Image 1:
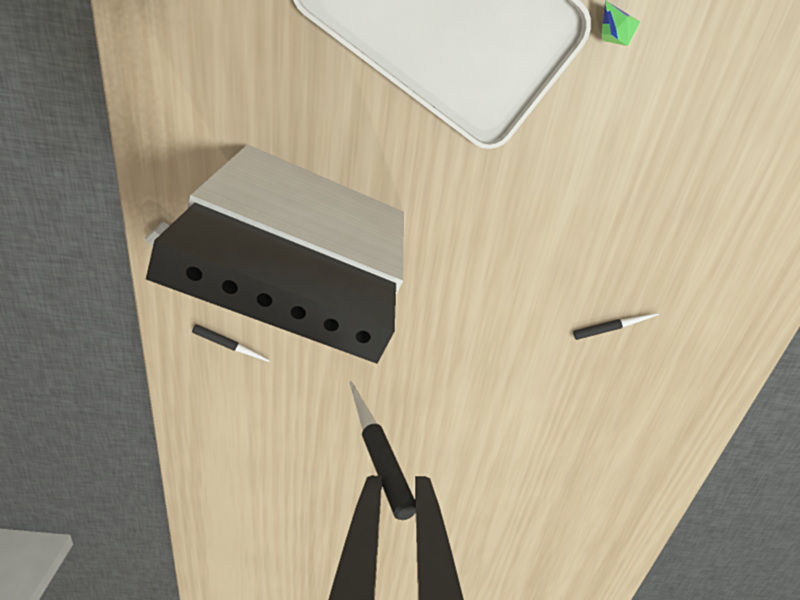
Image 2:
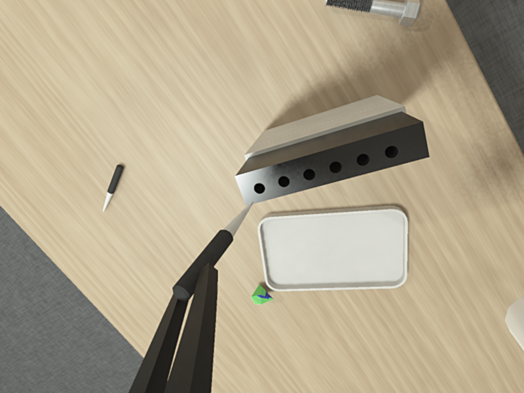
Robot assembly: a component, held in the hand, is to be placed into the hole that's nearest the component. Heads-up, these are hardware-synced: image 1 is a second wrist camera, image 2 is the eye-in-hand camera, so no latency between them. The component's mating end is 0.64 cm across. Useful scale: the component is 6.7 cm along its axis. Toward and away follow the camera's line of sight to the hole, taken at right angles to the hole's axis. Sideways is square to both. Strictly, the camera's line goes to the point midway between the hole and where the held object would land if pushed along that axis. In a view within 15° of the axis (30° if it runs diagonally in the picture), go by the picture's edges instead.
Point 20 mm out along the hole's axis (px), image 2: [254, 199]
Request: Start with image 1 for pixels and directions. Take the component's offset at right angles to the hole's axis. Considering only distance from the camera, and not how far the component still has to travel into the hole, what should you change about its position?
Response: Move it closer to the camera
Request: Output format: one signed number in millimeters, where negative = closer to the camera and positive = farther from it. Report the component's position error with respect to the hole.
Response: 2
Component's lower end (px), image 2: [252, 202]
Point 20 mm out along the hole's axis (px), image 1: [359, 362]
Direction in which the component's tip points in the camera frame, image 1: [-0.34, -0.49, 0.80]
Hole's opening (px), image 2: [259, 188]
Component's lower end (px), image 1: [350, 382]
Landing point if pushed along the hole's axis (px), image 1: [357, 339]
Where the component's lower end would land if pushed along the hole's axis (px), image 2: [261, 183]
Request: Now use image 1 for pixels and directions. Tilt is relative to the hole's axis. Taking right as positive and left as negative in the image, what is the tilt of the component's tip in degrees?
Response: -20°
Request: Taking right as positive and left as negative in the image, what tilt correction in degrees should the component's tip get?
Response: 20°
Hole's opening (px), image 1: [363, 337]
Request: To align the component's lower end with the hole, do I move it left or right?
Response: Right
